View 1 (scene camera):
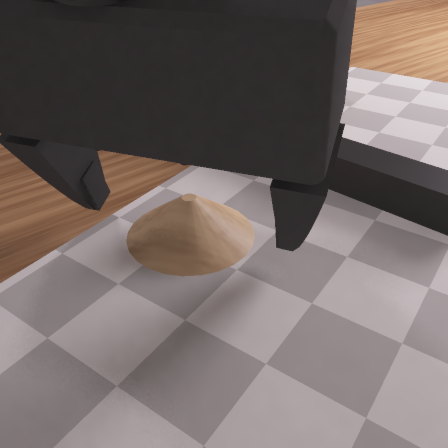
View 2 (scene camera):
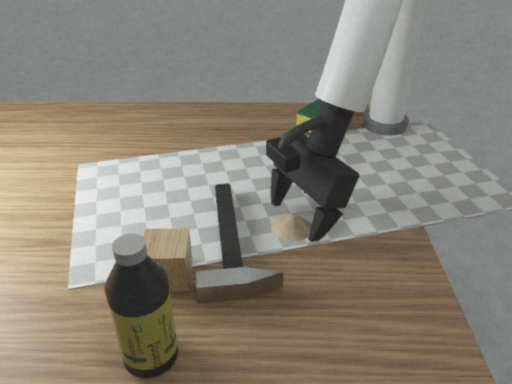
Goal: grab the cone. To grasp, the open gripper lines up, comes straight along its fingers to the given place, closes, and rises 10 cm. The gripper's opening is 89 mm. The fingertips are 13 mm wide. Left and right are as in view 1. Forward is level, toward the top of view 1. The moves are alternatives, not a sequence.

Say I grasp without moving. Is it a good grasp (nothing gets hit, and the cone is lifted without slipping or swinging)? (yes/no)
no

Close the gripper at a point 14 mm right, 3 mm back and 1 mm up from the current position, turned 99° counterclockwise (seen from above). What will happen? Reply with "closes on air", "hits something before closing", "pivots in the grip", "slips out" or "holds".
slips out

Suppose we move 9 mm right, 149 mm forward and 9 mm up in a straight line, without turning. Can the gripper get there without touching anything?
No.

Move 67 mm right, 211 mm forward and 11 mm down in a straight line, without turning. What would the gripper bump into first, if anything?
The hammer

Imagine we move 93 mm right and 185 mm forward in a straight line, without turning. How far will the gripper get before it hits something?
About 61 mm
